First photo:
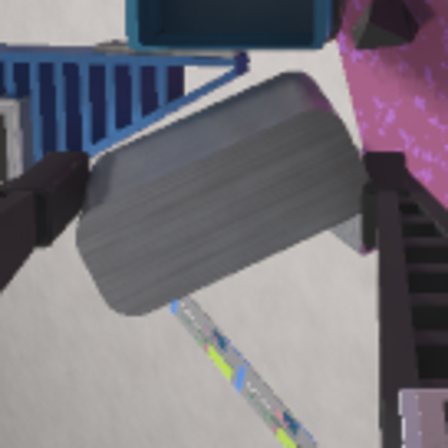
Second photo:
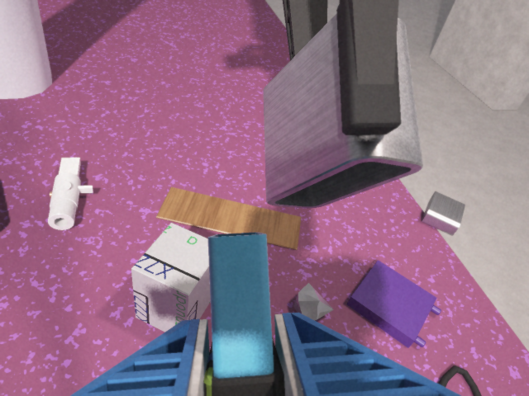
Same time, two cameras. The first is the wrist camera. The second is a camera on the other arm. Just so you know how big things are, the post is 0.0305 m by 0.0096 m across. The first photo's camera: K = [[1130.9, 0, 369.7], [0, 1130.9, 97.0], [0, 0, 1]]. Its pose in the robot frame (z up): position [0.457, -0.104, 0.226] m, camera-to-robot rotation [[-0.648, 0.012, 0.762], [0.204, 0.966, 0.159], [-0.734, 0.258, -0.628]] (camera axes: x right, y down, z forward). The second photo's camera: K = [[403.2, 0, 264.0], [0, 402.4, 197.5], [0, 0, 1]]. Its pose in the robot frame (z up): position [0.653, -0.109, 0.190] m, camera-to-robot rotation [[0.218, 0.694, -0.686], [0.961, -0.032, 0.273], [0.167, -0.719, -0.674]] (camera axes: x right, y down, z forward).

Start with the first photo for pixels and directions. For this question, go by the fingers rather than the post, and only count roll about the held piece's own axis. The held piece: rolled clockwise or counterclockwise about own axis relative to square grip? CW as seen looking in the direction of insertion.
Counterclockwise

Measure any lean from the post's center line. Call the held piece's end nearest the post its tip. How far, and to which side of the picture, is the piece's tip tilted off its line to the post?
9.9° to the left

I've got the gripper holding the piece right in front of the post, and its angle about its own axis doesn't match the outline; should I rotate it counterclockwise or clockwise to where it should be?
Rotate it 23.3° clockwise.

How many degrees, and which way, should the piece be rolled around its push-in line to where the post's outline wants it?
23.3° clockwise.

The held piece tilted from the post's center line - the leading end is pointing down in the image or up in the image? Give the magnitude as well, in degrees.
Up, 2.3 degrees

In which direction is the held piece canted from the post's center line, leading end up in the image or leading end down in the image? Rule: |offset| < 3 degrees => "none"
none

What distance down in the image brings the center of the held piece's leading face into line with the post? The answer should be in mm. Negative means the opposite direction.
-20

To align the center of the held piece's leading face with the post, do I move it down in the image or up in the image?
Up

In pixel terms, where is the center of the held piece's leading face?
[216, 157]

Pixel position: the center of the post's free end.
[225, 19]

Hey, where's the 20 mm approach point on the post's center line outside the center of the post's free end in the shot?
[207, 33]

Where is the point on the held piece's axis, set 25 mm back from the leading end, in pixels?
[224, 206]

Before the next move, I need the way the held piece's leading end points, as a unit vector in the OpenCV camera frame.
[-0.17, -0.20, 0.96]

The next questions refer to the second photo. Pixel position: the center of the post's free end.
[237, 234]

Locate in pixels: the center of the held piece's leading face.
[333, 188]

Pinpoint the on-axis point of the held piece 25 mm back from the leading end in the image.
[326, 76]

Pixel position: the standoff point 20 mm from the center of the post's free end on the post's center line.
[232, 134]

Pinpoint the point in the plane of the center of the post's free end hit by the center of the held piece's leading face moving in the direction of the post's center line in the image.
[336, 228]

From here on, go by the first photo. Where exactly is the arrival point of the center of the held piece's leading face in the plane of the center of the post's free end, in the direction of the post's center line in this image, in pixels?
[223, 146]

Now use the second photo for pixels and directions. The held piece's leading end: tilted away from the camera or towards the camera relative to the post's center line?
Towards

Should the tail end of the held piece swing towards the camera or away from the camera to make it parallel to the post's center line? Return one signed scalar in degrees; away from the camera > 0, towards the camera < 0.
-10.1
